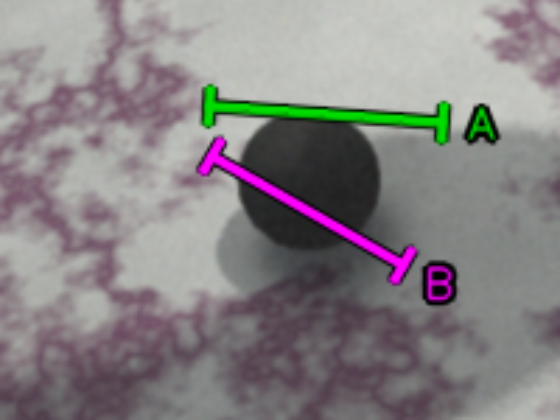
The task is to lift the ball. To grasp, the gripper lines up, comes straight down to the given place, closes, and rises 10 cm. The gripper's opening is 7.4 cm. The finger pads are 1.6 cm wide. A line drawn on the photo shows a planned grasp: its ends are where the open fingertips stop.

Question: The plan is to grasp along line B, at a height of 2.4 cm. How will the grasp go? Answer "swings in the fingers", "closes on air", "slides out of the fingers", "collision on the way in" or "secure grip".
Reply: secure grip
